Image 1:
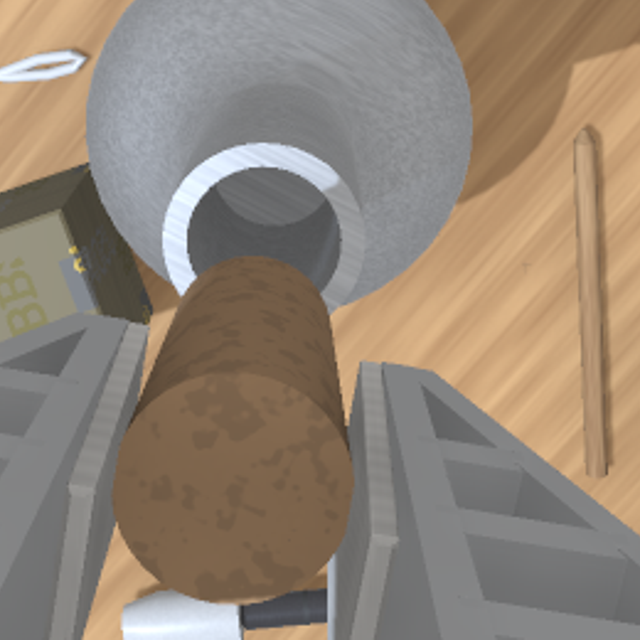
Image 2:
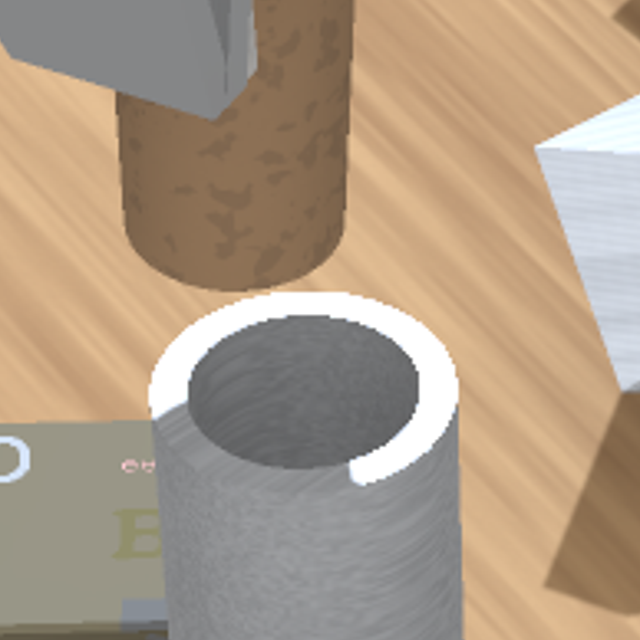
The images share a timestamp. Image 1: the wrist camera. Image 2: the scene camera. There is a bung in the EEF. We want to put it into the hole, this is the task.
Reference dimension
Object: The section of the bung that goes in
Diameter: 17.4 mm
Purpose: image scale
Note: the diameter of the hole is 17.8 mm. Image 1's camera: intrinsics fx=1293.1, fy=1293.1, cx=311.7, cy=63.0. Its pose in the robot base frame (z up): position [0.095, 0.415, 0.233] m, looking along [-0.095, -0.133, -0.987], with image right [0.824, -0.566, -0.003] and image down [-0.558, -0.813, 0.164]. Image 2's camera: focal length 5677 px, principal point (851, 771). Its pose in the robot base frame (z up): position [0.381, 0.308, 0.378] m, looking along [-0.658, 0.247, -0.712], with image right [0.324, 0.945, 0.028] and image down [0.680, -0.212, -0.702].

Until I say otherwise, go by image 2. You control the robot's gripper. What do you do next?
Tilt the bung's tail end 2° left, pivoting on its leading end. Move the bung 4.4 mm right and 2.4 mm to the near side. Then slide it straight in.
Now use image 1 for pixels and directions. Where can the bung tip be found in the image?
(252, 332)
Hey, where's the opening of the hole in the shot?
(264, 242)
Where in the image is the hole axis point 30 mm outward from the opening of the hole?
(250, 340)
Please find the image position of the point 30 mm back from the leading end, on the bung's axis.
(237, 454)
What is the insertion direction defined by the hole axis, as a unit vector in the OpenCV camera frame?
[0.00, -0.16, 0.99]
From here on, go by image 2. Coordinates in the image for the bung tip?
(234, 218)
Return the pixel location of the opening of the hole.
(303, 390)
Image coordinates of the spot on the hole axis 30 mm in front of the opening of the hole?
(286, 80)
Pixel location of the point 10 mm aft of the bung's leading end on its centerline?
(233, 115)
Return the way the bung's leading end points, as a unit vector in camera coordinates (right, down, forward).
[-0.07, 0.69, 0.72]
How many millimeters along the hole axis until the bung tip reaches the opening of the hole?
15.3 mm
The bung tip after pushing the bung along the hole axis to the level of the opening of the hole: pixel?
(244, 372)
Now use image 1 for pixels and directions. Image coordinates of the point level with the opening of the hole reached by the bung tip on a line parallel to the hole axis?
(258, 283)
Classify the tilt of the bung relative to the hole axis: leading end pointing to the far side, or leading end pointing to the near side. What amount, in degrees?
Far side, 3°
